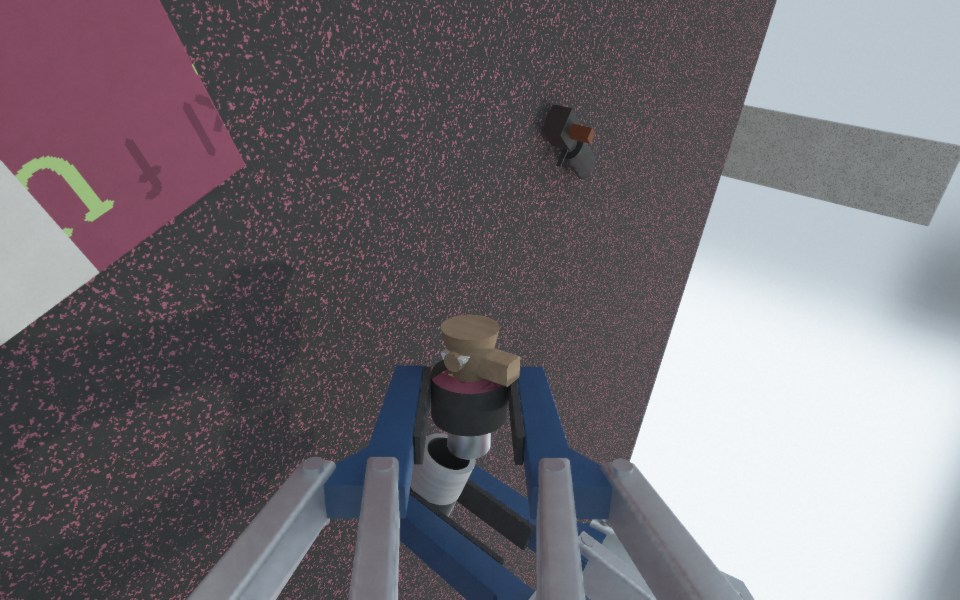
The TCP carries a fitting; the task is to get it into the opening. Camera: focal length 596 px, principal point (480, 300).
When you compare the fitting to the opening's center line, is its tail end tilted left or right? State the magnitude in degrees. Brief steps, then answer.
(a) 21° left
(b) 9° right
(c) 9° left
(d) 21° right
Tip at (468, 446)
30 mm back along its center line: (469, 361)
If it were straight, that would be at (507, 369)
The difference has a component of 37.0 px left
At about 3.43 px/mm, that's 37.0 / 3.43 = 10.8 mm
Its tail end leans asin(10.8 / 30) = 21° that way, so its tip points right
Answer: a
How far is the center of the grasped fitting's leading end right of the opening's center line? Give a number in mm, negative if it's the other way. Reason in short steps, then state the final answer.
Tip at (468, 446), opening at (448, 453)
Gap along the axis ≈ 5.1 mm
Pushed straight in, it lands at (462, 458)
Its miss has a component of 15.1 px right
Scale that way ≈ 3.19 px/mm
Offset = 15.1 / 3.19 = 4.7 mm
Answer: 4.7
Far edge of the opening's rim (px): (455, 441)
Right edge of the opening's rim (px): (469, 463)
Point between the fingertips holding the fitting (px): (469, 379)
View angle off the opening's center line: 53°
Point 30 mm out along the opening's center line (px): (485, 377)
